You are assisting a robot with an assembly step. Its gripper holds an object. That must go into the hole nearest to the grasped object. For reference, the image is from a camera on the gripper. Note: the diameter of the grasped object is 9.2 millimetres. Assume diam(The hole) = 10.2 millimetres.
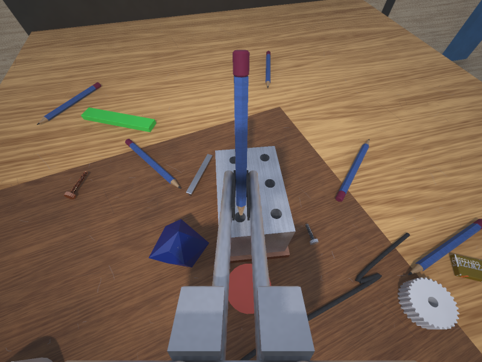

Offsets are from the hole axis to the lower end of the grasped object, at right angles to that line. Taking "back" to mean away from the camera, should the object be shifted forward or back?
back
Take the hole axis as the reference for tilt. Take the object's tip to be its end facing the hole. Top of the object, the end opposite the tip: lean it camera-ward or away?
Camera-ward
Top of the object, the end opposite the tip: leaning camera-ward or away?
Away
